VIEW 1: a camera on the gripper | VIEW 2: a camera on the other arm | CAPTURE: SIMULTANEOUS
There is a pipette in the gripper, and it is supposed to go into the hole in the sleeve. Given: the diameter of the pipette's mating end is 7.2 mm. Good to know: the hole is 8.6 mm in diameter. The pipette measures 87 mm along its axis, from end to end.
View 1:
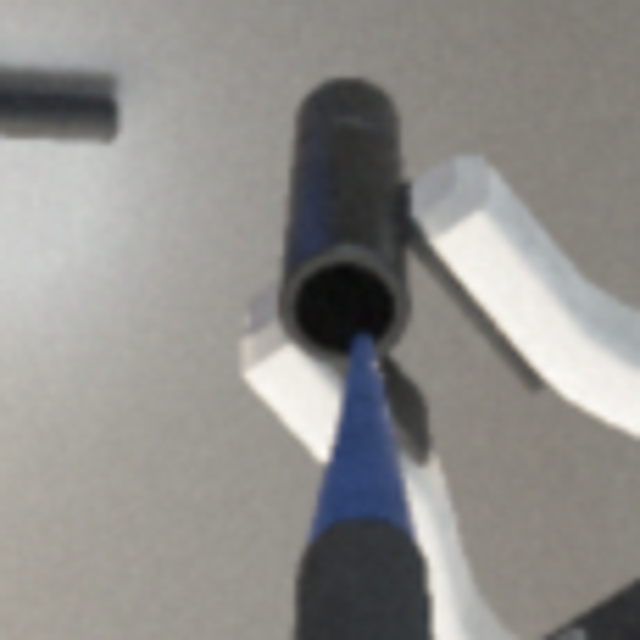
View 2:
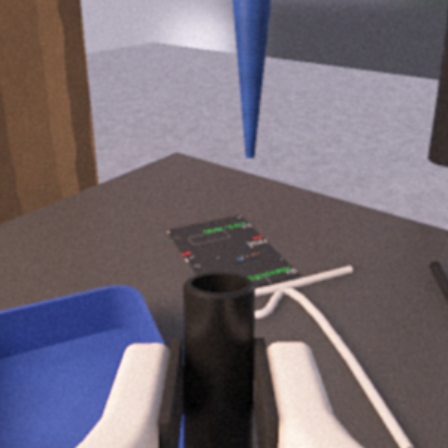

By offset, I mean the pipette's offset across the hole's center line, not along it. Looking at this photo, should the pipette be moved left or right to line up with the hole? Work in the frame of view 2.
It should be moved left.
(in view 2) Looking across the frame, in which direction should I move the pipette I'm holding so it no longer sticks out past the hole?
To the left.
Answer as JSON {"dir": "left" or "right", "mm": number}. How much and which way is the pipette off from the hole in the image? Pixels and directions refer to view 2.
{"dir": "right", "mm": 4.6}
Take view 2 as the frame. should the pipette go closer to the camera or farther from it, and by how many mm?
closer to the camera, 3.8 mm
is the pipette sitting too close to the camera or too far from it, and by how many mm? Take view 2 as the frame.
too far from the camera, 3.8 mm
